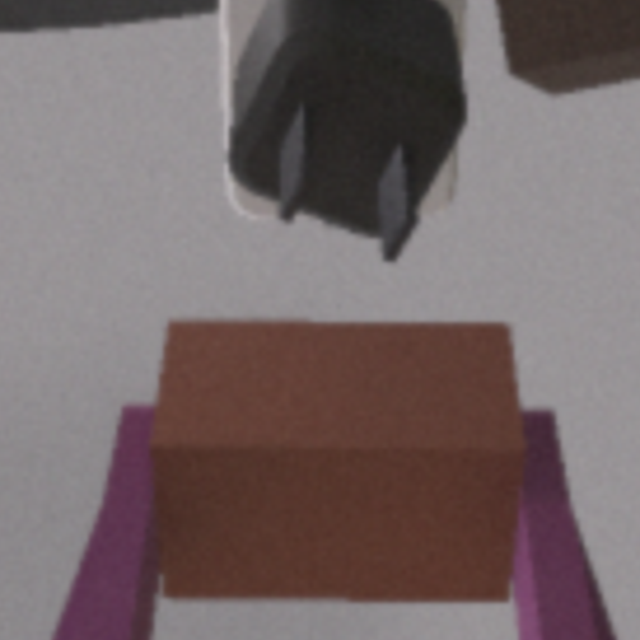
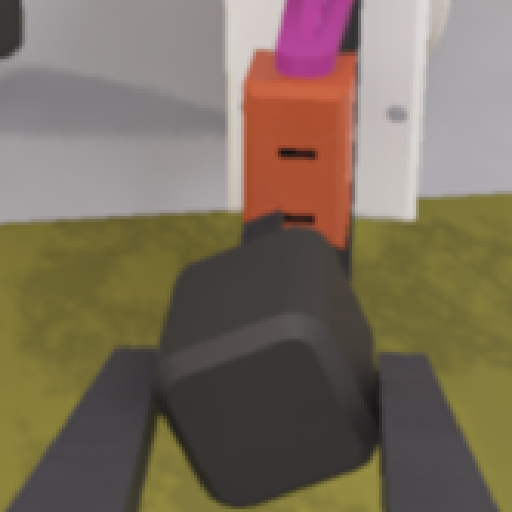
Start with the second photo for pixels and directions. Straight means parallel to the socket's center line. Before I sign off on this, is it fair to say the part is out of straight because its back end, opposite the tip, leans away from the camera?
No
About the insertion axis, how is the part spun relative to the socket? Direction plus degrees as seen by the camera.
CCW 24°
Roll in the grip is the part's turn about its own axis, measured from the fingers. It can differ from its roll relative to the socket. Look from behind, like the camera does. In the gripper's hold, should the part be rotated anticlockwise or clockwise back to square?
It should be rotated clockwise by 24 degrees.
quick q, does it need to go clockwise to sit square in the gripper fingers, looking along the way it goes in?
yes
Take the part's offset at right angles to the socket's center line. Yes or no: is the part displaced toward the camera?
Yes
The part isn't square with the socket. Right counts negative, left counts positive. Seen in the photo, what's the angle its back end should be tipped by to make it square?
3°
